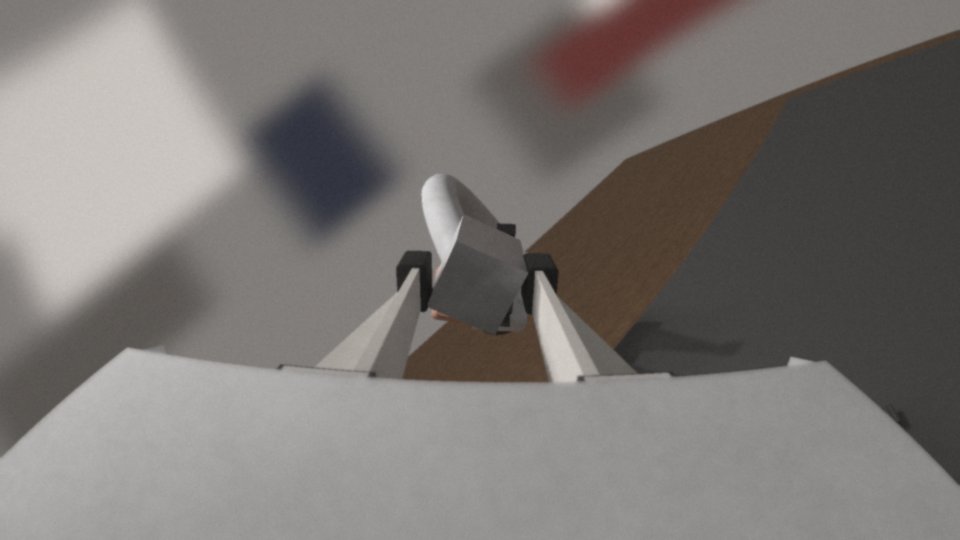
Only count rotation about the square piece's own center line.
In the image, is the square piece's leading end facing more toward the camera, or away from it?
away
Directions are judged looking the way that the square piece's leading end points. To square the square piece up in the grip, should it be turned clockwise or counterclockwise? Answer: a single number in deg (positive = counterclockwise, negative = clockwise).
23
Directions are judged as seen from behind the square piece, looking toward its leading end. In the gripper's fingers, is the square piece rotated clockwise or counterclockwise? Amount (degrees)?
clockwise, 23°
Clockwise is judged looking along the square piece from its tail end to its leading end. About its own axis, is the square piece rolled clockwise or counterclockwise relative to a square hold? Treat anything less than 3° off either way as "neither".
clockwise
